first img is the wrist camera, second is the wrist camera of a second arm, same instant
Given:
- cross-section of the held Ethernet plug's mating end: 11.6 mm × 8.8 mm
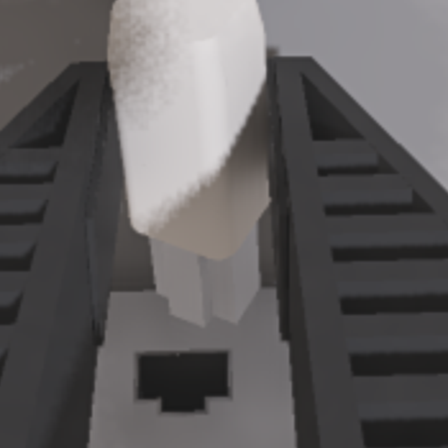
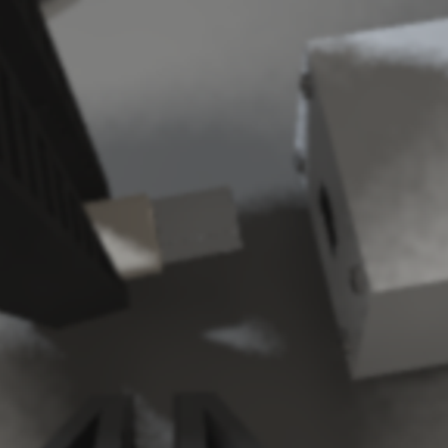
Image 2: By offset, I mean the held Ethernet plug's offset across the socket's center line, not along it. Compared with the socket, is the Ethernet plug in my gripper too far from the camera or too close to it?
It's too far from the camera.
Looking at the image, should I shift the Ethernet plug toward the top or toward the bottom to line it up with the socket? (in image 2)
Shift it toward the bottom of the image.
